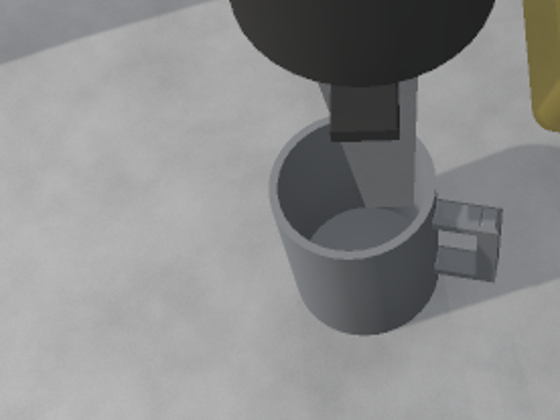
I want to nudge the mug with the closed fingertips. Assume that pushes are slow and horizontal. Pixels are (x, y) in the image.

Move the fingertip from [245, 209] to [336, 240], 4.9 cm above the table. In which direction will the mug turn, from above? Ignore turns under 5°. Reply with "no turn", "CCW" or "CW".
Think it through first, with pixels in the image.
In the image, it goes mostly right.
The center of mass is at [375, 236]. Projected to the push's height, it's at [374, 224].
The push's line passes below the center of mass.
Pushing right, below the center of mass, turns it counterclockwise.
Answer: CCW
